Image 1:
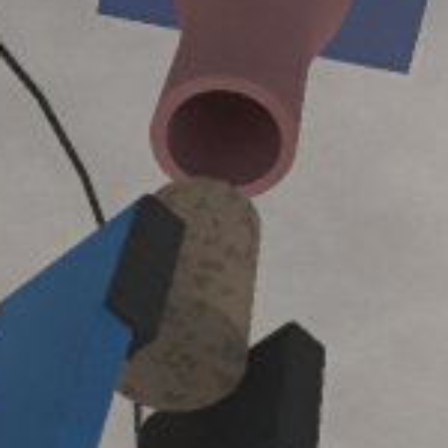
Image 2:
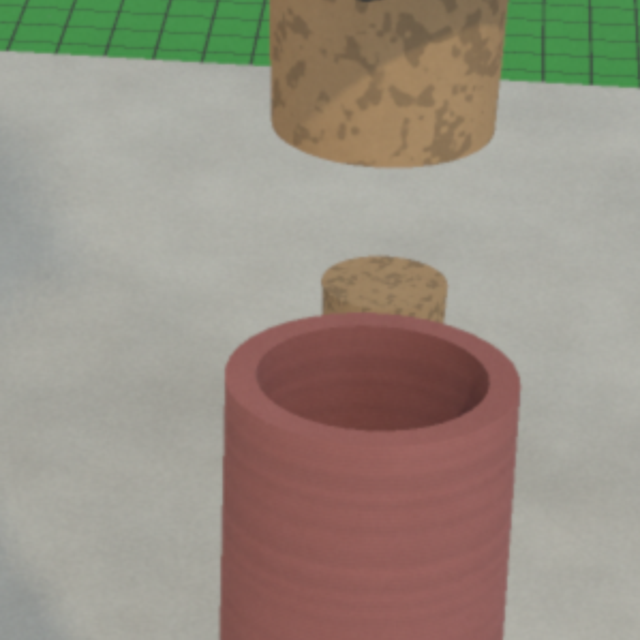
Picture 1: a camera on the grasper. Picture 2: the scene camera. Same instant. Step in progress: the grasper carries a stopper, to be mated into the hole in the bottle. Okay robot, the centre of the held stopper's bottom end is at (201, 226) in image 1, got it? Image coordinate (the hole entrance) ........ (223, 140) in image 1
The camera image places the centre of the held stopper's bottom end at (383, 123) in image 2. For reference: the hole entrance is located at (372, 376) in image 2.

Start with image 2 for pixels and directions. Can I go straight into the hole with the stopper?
Yes. It's lined up and straight, so guide it straight in.
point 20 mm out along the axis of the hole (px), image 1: (202, 225)
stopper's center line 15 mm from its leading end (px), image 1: (181, 305)
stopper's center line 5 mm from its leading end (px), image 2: (385, 57)
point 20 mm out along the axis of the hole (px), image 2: (384, 126)
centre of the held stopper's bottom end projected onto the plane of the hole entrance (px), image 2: (371, 377)
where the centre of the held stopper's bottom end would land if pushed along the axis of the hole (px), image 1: (223, 140)
